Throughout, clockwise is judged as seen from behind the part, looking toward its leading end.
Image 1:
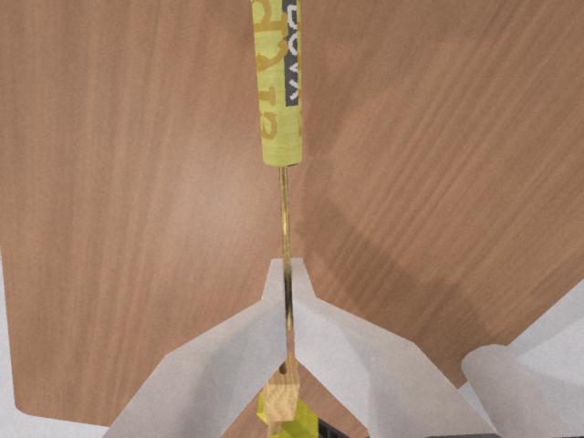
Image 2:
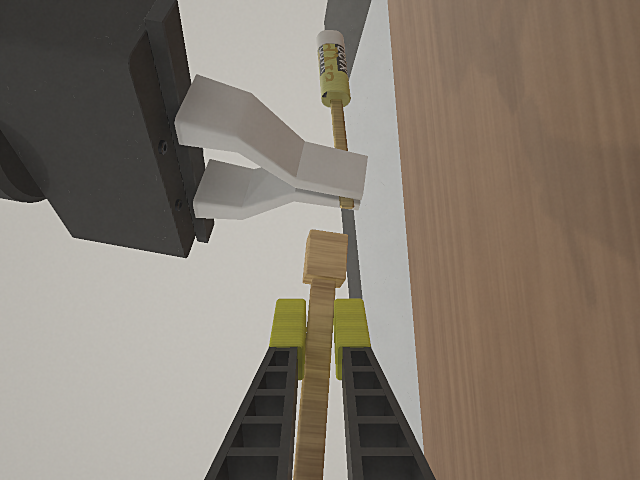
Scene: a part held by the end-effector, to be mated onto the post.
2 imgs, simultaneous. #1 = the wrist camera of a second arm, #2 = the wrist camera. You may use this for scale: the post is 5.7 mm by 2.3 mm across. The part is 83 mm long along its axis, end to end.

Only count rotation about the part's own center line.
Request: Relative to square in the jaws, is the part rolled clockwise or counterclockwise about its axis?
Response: Clockwise
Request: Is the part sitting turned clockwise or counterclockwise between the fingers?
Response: Clockwise
